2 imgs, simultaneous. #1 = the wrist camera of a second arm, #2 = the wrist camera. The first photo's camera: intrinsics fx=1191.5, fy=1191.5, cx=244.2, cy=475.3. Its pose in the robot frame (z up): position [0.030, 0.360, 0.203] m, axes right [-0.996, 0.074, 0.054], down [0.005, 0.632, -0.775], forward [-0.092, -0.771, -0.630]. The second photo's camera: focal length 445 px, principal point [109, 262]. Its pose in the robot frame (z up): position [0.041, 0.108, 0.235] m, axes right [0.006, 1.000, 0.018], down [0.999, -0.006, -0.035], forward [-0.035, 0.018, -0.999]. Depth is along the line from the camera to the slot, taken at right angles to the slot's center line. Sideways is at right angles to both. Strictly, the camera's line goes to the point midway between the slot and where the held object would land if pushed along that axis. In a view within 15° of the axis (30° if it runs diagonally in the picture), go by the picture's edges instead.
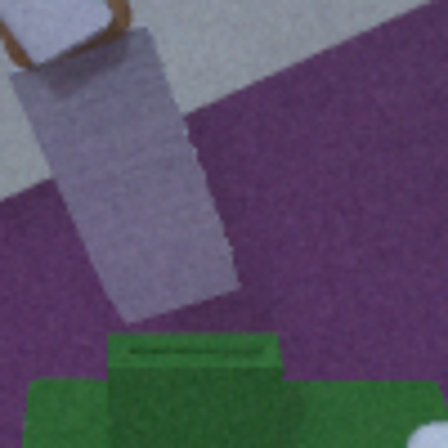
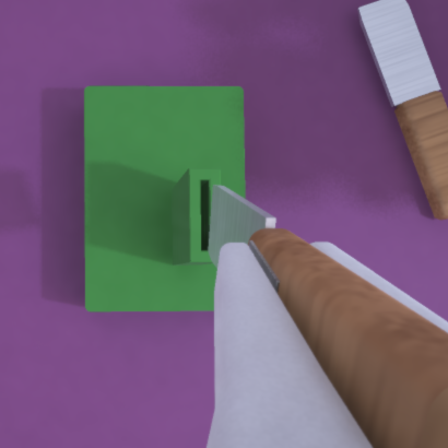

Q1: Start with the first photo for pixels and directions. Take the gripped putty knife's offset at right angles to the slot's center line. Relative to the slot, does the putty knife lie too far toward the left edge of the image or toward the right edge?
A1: It lies too far toward the left edge.
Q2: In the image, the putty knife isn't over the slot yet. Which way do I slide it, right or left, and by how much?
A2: Right, 2.9 mm
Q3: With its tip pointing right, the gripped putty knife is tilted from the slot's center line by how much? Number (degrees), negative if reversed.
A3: 21
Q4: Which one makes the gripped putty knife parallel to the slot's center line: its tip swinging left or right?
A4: Left
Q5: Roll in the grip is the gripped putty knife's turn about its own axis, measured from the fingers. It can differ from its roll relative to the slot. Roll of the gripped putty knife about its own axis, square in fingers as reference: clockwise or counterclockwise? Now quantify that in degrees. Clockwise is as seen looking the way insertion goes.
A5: 0°
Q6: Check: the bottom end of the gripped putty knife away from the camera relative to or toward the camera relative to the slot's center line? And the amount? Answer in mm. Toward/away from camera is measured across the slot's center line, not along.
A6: Toward, 0.1 mm
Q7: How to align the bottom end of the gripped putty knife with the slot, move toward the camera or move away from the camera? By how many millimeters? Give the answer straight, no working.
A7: Away, 0.1 mm
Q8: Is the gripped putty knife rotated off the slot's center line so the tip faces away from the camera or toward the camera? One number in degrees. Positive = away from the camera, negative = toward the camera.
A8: 1
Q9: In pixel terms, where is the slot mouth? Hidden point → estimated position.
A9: [195, 349]
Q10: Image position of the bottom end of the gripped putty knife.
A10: [182, 305]
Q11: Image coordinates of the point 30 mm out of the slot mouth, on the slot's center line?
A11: [199, 219]
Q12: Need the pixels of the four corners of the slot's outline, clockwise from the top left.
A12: [129, 344], [259, 345], [260, 353], [129, 353]
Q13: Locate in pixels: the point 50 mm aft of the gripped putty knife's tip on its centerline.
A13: [89, 78]
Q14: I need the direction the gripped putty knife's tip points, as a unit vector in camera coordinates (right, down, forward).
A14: [0.30, 0.73, 0.62]
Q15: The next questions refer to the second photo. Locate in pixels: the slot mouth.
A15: [205, 214]
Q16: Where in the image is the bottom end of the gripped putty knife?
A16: [212, 218]
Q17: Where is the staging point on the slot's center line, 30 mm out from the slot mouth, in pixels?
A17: [227, 201]
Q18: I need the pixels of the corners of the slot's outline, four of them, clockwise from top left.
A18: [200, 179], [209, 179], [210, 250], [201, 250]
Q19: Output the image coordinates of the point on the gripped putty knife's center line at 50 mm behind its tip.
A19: [257, 263]
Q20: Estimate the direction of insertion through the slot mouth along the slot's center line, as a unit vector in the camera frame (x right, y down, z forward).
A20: [-0.02, 0.03, 1.00]
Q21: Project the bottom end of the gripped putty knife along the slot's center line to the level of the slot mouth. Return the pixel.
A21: [205, 222]
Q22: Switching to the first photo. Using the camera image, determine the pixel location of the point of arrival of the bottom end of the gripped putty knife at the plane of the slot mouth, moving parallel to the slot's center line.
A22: [181, 348]
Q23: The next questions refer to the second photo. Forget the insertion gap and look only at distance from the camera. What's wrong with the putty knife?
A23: Too close to the camera.
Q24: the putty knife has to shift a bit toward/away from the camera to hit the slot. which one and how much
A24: away, 1.5 mm
